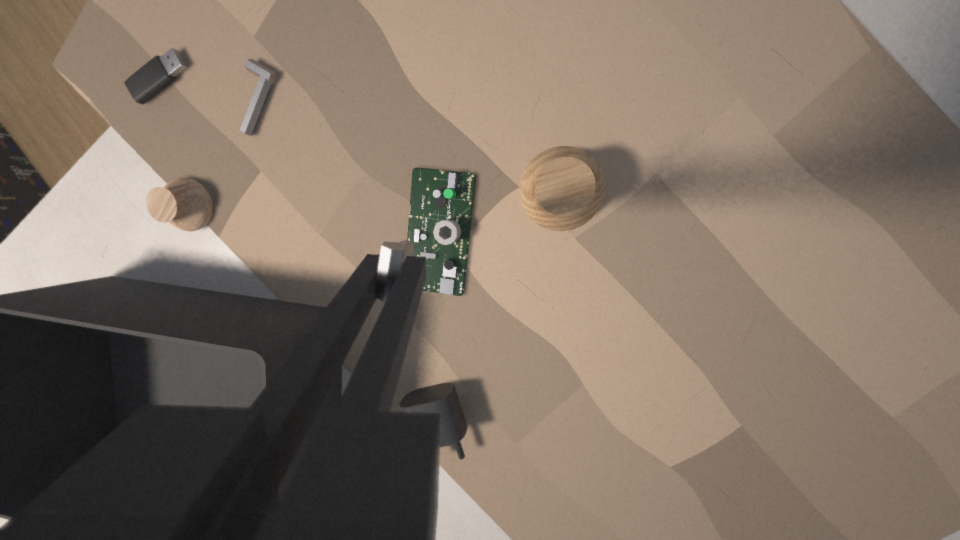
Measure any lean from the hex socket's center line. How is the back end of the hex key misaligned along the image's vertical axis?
Tilted down

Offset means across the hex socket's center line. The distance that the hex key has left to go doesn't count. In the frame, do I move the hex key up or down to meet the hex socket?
up

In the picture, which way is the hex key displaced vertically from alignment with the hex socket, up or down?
Down

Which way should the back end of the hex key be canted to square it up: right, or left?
It should be canted left.

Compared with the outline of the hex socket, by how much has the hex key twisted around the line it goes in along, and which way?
Clockwise, 8°.
